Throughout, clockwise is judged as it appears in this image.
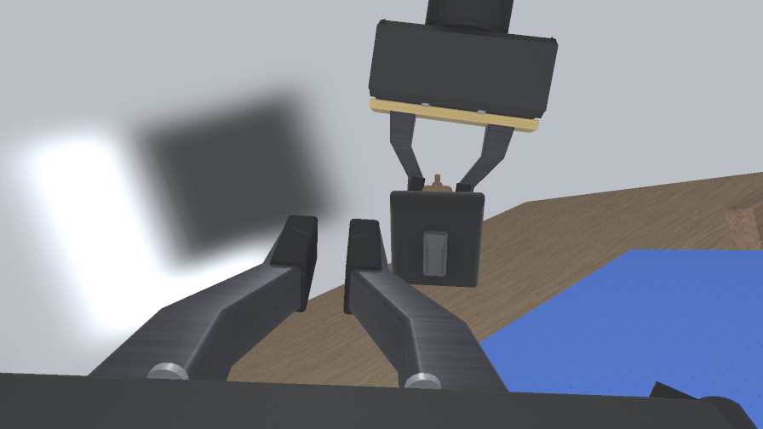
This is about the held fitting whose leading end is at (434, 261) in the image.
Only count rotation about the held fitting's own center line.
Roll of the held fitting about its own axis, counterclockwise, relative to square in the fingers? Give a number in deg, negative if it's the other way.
+7
